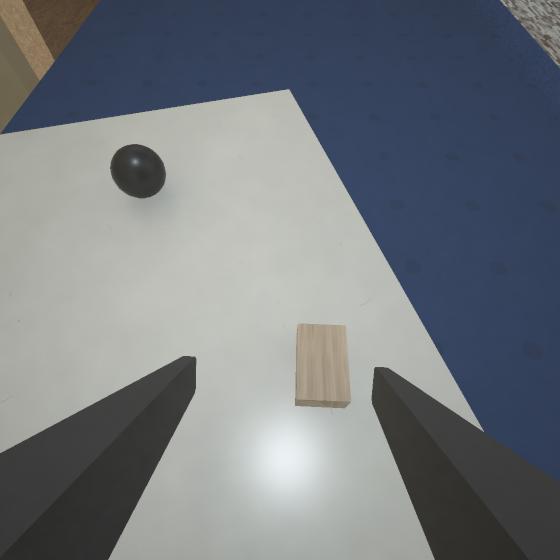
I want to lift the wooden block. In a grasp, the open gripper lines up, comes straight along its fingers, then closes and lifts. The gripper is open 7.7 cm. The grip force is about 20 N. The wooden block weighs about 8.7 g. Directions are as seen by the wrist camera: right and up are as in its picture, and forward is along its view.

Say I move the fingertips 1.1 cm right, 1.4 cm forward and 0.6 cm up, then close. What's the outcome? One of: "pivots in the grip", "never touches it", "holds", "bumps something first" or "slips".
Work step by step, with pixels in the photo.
Open fingertips: [226, 353] and [387, 362]
Their height above the table: 1.8 cm
Way in: clear.
The fingers overlap it by 0.4 cm from their tips.
Width at the pads: 2.4 cm
Once gripped, the pads press on it about 5° from head-on.
Weight: about 8.7 g
Center of mass: [320, 364]
The pads can hold that.
Answer: holds
